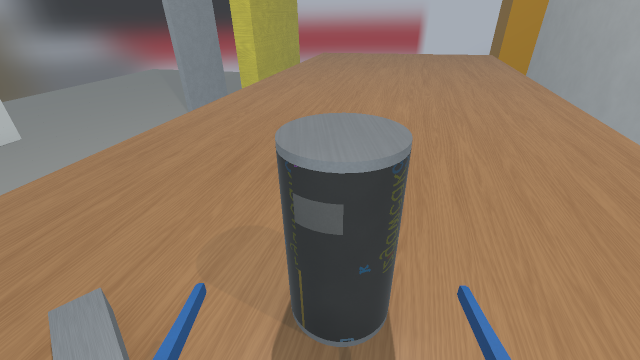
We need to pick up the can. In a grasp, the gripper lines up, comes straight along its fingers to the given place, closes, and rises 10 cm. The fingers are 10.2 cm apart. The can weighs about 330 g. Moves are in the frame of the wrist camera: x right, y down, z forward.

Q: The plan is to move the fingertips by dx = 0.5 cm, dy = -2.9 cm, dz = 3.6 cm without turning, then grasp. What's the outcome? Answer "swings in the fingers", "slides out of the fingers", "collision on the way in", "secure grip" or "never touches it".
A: secure grip

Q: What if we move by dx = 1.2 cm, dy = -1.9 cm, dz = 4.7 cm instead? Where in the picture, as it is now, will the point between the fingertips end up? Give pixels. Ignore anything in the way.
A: (348, 223)
